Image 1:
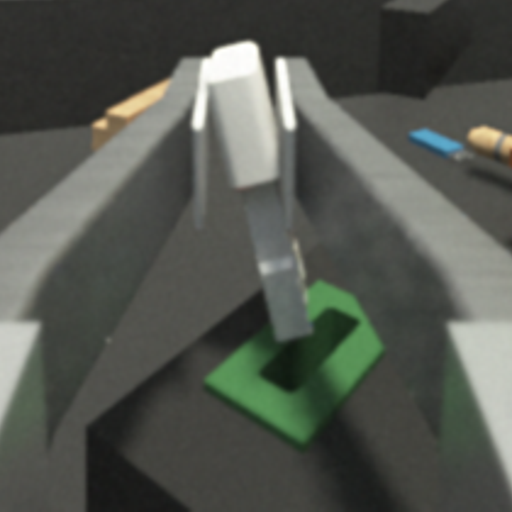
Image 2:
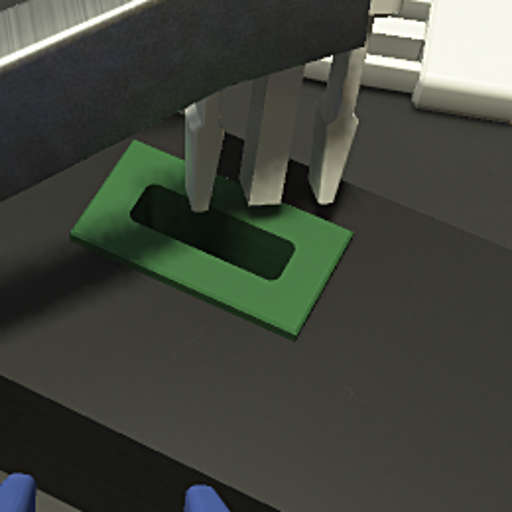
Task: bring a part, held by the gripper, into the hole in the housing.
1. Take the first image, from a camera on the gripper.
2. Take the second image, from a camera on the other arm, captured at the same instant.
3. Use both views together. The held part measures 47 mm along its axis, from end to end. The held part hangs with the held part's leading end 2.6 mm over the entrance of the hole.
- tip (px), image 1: (291, 305)
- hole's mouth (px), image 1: (312, 346)
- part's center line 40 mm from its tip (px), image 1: (239, 91)
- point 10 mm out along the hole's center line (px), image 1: (314, 290)
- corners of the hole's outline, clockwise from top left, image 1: (254, 374), (328, 304), (363, 321), (292, 396)
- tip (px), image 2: (259, 194)
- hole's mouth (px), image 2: (211, 231)
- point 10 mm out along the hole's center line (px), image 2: (216, 184)
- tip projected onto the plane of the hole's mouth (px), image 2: (257, 205)
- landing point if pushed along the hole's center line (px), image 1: (291, 318)
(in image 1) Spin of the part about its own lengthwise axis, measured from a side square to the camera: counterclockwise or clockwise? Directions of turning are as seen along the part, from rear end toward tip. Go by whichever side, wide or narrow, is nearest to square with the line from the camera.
clockwise
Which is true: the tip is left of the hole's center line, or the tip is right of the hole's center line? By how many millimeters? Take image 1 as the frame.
left, 3.9 mm
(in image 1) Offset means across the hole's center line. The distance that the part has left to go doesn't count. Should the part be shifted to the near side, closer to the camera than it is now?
Yes
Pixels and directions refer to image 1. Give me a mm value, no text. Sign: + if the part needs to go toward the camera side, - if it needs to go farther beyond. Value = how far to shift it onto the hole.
6.8
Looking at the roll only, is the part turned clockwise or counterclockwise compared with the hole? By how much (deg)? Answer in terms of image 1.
counterclockwise, 37 degrees
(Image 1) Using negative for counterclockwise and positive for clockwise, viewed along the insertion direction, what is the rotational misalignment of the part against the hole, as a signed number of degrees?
-37°
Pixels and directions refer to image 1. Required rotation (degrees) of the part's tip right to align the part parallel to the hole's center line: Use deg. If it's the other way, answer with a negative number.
-16
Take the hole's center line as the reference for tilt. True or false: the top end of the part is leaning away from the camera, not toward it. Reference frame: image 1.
True
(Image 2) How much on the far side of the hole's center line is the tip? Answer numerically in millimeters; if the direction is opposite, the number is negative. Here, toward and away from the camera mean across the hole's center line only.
5.2
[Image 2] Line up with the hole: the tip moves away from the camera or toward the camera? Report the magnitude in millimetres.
toward, 5.2 mm
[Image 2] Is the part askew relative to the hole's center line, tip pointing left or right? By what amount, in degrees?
0 degrees
